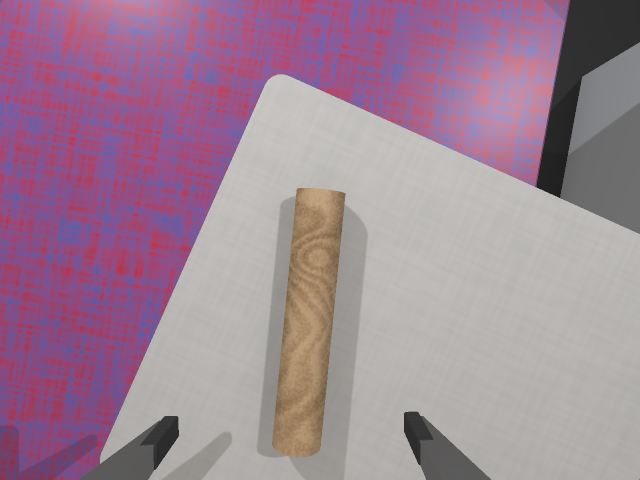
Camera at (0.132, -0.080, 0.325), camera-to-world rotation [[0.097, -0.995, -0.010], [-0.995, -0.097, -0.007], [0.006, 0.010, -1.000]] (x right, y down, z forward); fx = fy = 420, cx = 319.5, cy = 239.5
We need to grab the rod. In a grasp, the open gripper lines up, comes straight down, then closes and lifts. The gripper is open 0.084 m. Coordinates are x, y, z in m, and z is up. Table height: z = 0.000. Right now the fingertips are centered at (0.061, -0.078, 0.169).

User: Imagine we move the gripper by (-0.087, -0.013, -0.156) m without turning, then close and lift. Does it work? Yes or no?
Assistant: No

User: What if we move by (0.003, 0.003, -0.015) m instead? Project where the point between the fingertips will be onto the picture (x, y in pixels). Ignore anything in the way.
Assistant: (286, 399)

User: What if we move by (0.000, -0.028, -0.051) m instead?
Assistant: (353, 383)

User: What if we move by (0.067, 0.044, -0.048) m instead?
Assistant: (221, 235)

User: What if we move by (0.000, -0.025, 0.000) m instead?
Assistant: (357, 430)

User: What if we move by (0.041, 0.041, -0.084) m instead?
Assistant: (236, 281)

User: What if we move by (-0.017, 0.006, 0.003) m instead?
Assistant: (271, 472)

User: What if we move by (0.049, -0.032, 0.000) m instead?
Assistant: (390, 303)

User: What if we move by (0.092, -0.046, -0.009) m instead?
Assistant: (431, 193)
